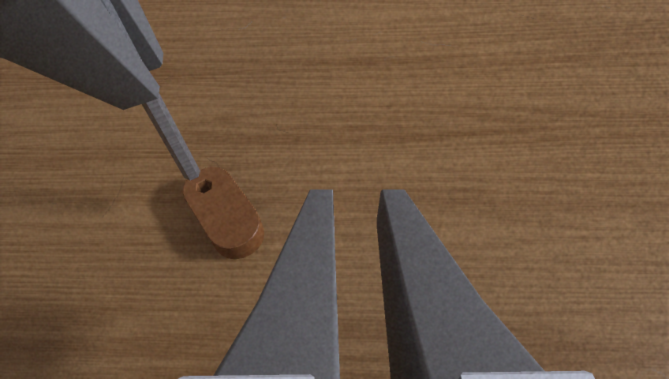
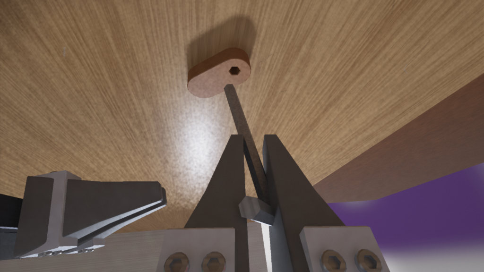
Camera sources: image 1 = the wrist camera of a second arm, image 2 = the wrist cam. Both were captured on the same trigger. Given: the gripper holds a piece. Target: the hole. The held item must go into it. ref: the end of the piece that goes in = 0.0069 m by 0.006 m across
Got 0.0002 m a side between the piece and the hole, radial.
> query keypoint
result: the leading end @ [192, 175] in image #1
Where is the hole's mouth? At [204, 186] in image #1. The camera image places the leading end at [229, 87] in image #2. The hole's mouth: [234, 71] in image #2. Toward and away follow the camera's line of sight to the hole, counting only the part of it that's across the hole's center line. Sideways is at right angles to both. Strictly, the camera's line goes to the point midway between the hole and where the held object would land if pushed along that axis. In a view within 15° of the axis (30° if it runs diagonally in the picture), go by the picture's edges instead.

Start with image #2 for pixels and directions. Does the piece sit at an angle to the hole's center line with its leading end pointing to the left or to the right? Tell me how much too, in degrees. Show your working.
Leading end at [229, 87]
50 mm back along its center line: [252, 157]
If it were straight, that would be at [236, 162]
The difference has a component of 16.8 px to the right
At about 2.09 px/mm, that's 16.8 / 2.09 = 8.0 mm
Its rear end leans asin(8.0 / 50) = 9° that way, so its leading end points to the left
Answer: 9 deg left

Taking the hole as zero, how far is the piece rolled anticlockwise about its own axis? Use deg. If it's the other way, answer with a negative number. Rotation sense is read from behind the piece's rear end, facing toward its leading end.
-5

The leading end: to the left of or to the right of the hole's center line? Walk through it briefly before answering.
Leading end at [229, 87], hole at [234, 71]
Gap along the axis ≈ 14.2 mm
Pushed straight in, it lands at [227, 71]
Its miss has a component of 7.2 px to the left
Scale that way ≈ 1.54 px/mm
Offset = 7.2 / 1.54 = 4.7 mm
Answer: left

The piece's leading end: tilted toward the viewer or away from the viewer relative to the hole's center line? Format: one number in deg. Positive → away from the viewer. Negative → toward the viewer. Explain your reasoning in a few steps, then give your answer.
Leading end at [229, 87]
50 mm back along its center line: [252, 157]
If it were straight, that would be at [236, 162]
The difference has a component of 2.4 px toward the viewer
At about 0.85 px/mm, that's 2.4 / 0.85 = 2.8 mm
Its rear end leans asin(2.8 / 50) = 3° that way, so its leading end points away from the viewer
Answer: +3
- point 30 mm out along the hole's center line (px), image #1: [179, 141]
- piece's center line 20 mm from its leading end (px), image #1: [171, 137]
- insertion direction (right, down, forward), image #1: [0.05, 0.56, 0.82]
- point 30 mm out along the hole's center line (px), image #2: [239, 107]
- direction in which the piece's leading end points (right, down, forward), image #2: [-0.26, -0.79, 0.55]
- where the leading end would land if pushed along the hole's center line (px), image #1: [203, 194]

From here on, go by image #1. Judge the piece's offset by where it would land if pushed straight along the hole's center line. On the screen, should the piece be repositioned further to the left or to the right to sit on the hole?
It should be repositioned further to the right.

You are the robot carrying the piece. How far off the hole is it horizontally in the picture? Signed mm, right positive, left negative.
-1.9 mm

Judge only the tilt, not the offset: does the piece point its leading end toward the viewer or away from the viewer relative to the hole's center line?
toward
